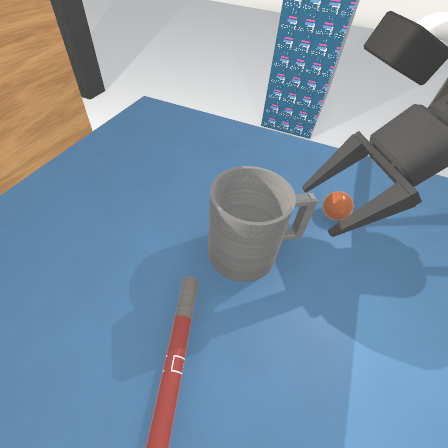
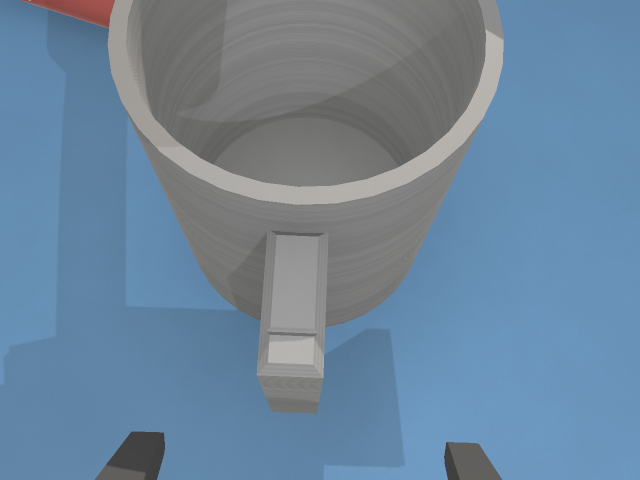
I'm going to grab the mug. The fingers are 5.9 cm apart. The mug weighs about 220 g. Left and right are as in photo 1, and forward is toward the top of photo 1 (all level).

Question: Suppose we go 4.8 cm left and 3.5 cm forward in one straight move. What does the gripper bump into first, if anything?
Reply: The mug
